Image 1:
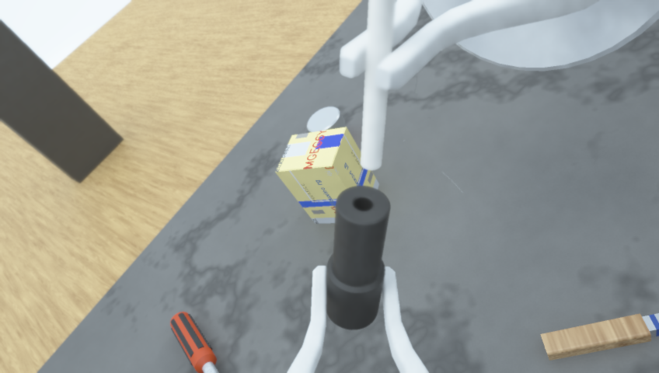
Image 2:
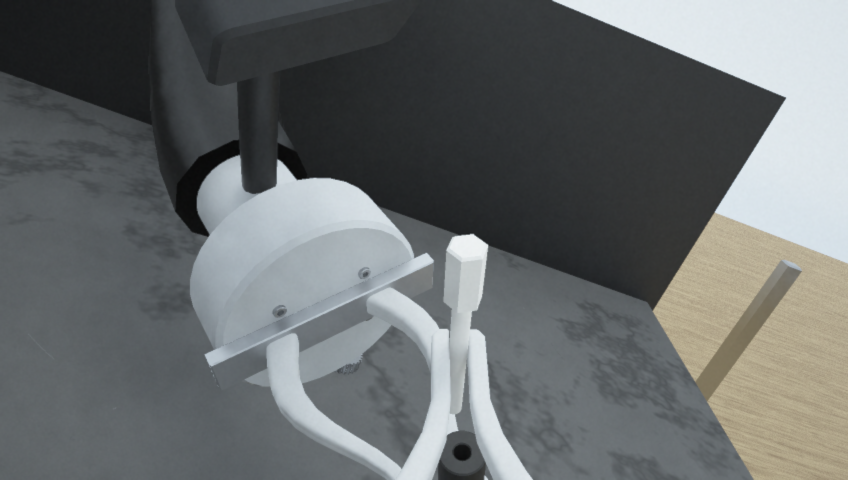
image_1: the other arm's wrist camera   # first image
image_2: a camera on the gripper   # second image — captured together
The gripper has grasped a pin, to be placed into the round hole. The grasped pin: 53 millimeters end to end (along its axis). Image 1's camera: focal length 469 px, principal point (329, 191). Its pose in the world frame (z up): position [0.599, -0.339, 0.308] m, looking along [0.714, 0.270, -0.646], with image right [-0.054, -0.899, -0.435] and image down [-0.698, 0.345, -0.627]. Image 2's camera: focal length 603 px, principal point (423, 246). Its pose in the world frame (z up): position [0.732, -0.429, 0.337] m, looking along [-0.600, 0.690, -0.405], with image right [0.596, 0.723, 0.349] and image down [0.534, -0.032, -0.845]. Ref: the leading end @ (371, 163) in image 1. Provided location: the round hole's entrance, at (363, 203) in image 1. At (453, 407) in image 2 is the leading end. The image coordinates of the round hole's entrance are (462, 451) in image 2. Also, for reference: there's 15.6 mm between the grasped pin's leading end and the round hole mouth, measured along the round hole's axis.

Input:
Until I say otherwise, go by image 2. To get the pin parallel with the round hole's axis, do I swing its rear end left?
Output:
yes
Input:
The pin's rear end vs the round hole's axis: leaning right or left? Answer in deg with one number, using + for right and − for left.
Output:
+2.2
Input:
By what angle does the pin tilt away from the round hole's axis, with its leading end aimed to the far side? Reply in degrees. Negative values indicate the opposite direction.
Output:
-0.4
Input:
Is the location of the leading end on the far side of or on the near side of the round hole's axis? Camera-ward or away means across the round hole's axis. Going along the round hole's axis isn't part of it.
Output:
far side
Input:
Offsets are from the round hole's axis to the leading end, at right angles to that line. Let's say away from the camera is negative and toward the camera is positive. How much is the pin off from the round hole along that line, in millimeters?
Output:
-3 mm
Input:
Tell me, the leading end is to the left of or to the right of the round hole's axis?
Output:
left
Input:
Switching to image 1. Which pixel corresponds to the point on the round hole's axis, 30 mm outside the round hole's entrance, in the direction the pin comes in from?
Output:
(375, 90)
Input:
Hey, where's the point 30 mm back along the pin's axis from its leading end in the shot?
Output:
(381, 16)
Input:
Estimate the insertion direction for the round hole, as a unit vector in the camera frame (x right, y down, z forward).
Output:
[-0.03, 0.72, 0.70]
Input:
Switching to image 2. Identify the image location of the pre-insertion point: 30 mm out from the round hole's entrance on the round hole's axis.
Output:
(464, 383)
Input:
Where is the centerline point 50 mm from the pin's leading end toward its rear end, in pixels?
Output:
(466, 258)
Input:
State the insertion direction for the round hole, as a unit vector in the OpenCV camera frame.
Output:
[0.02, 0.74, 0.68]
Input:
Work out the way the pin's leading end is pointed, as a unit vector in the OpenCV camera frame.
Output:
[-0.02, 0.74, 0.67]
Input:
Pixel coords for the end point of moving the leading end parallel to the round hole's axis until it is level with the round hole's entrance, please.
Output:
(452, 440)
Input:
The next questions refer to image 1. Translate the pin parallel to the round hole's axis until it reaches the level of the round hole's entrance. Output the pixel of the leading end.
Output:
(364, 216)
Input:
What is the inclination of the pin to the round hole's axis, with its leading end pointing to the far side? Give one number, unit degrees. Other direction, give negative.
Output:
-0.8
